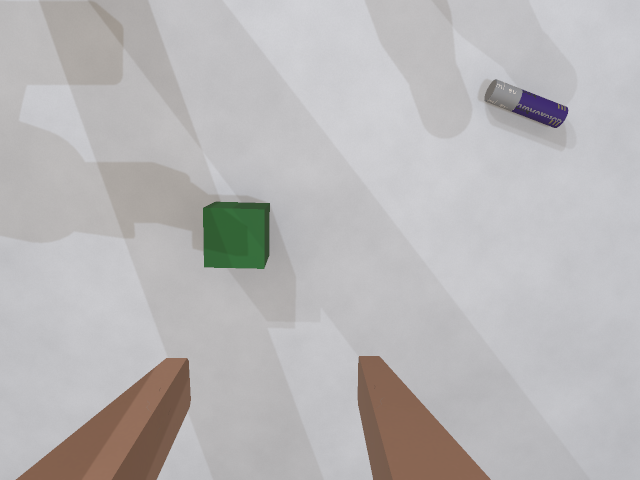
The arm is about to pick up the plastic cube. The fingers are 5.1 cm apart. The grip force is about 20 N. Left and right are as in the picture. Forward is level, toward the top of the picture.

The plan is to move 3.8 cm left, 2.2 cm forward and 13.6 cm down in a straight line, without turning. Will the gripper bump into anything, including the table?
No
